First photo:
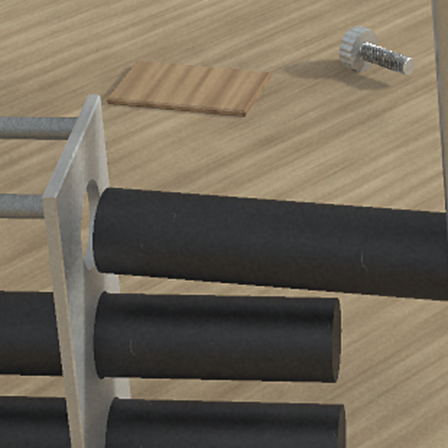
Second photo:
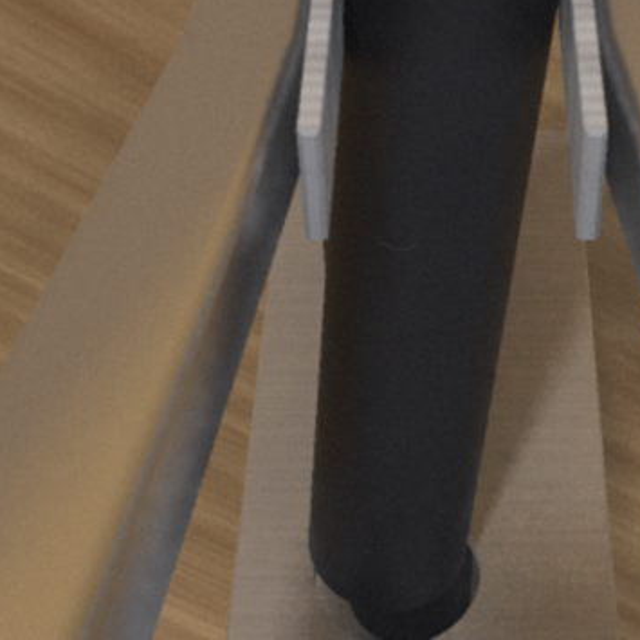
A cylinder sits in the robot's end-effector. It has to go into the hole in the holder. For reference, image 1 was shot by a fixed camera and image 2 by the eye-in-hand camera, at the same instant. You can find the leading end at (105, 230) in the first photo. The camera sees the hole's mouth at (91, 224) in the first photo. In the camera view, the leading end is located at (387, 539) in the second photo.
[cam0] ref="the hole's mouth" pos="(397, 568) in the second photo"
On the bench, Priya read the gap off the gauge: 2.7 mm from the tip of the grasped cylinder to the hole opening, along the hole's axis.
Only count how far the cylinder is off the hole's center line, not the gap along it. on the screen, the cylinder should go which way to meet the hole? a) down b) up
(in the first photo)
b
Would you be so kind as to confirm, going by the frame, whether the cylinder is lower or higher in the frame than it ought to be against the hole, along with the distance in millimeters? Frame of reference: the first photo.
Lower, 1.2 mm
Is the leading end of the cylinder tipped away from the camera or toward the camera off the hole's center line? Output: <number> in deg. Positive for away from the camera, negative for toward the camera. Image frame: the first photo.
4
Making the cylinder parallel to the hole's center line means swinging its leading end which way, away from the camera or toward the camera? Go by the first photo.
toward
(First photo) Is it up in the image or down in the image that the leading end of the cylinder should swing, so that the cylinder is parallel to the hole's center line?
down
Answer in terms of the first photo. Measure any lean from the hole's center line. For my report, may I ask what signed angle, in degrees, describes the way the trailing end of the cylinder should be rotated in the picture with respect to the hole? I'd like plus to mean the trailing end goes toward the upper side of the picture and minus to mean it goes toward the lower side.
+3°
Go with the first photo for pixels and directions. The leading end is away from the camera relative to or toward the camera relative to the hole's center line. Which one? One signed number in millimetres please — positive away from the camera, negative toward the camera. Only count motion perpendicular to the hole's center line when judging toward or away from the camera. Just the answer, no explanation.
2.1
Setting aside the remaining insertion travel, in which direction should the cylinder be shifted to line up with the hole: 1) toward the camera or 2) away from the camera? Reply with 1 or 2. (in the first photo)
1
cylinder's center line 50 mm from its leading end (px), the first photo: (334, 248)
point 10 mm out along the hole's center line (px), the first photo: (137, 225)
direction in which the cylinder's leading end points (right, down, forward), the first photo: [-0.99, -0.06, 0.16]
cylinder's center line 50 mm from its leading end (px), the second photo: (422, 239)
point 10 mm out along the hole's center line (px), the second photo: (395, 518)
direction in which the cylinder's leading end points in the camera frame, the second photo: [-0.09, 0.79, 0.61]
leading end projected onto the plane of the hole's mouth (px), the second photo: (388, 552)
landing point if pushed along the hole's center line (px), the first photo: (93, 229)
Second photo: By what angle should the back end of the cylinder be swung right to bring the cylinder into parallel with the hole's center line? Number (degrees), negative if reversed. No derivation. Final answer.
-5
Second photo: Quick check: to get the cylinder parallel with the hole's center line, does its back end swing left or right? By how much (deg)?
left, 5°
